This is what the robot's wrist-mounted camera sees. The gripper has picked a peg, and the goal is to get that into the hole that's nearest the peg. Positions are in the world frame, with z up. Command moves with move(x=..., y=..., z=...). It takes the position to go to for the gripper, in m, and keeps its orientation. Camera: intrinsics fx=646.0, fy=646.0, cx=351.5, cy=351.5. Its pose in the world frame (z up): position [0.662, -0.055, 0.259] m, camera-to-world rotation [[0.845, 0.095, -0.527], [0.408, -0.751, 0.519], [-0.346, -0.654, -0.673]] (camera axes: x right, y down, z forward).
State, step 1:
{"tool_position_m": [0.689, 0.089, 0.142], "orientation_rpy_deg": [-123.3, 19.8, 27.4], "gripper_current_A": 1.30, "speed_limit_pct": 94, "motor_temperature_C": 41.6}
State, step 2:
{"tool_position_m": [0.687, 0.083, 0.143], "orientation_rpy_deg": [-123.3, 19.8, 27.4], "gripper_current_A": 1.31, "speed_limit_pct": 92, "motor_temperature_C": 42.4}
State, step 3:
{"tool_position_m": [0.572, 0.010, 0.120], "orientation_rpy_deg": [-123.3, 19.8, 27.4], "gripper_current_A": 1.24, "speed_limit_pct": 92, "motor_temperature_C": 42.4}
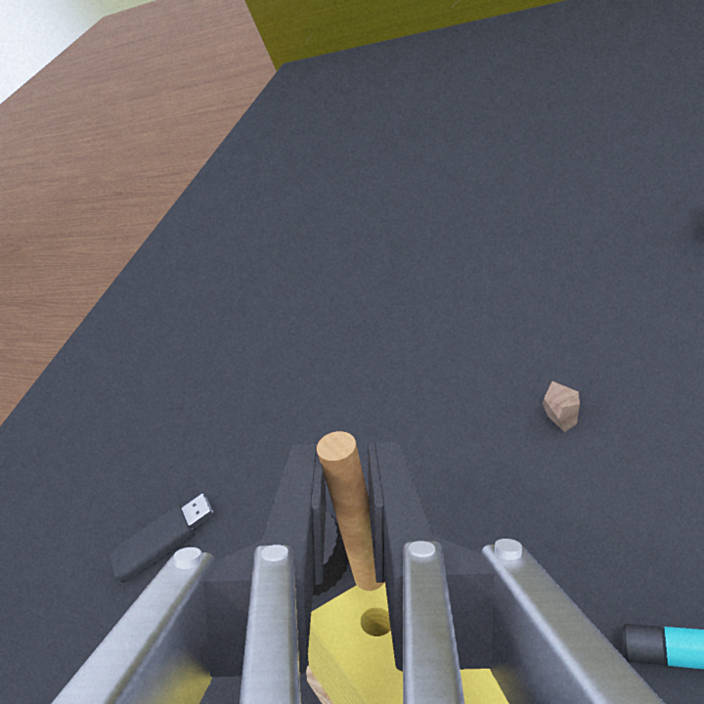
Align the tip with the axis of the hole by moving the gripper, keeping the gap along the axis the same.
move(x=0.573, y=0.013, z=0.119)
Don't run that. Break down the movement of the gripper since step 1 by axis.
[-0.117, -0.079, -0.022]
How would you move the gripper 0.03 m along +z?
move(x=0.572, y=0.010, z=0.150)
